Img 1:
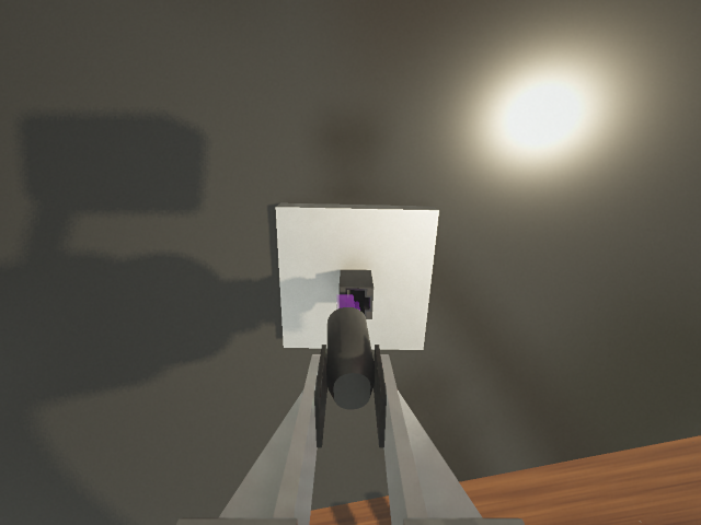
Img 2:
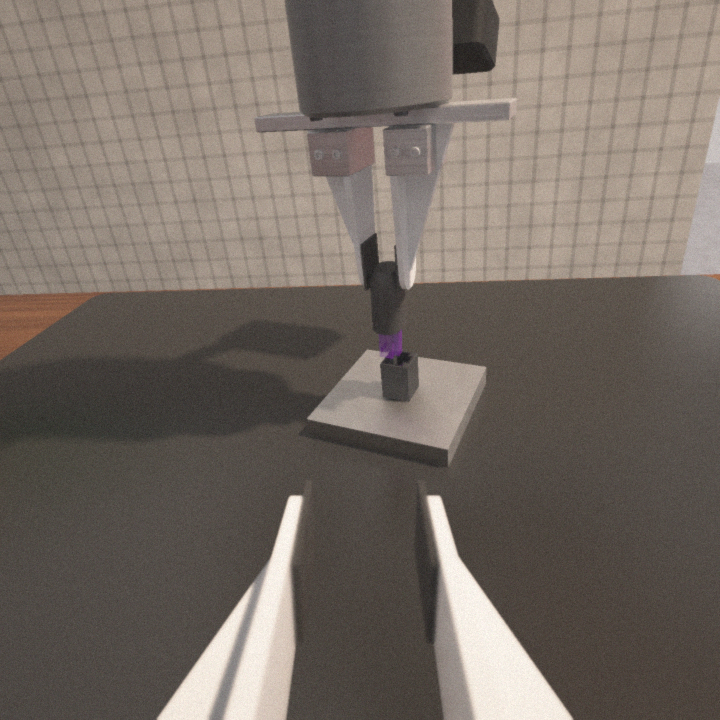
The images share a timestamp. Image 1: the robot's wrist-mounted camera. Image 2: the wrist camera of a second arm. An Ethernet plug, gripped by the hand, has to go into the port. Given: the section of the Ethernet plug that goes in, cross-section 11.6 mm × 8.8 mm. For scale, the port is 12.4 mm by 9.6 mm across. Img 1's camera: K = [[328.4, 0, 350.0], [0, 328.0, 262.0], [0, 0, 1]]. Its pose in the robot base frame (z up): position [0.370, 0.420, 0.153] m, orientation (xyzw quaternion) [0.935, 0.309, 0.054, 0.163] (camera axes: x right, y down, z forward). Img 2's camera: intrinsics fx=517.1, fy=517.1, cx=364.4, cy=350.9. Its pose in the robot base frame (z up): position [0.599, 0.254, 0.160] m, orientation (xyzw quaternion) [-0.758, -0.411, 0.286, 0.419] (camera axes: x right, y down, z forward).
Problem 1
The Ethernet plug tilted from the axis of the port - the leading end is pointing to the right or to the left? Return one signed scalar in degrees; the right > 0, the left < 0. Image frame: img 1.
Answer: -3
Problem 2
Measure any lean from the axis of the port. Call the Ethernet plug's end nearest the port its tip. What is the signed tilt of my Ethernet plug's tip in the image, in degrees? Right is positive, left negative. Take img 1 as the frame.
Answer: -3°
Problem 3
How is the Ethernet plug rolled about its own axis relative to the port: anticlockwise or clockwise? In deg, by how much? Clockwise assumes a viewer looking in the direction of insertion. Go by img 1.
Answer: anticlockwise, 1 degree
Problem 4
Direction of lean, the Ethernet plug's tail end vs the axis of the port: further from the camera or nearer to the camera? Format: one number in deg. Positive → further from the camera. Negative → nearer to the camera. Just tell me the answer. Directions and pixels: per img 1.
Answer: 3
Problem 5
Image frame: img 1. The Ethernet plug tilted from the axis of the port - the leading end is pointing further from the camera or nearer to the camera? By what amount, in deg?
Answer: nearer, 3 degrees
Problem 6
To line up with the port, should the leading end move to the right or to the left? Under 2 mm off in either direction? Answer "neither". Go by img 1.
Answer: right
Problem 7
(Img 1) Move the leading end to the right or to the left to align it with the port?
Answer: right
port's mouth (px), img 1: (355, 303)
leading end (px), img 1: (345, 306)
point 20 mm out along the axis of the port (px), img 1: (356, 329)
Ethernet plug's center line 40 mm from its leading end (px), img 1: (350, 376)
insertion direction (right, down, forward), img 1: [0.00, -0.34, 0.94]
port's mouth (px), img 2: (398, 358)
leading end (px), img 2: (390, 351)
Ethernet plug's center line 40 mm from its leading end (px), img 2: (387, 278)
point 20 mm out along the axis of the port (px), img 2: (396, 322)
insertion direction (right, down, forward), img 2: [0.09, 0.87, 0.49]
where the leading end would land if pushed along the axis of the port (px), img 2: (390, 356)
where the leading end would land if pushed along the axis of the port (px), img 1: (345, 303)
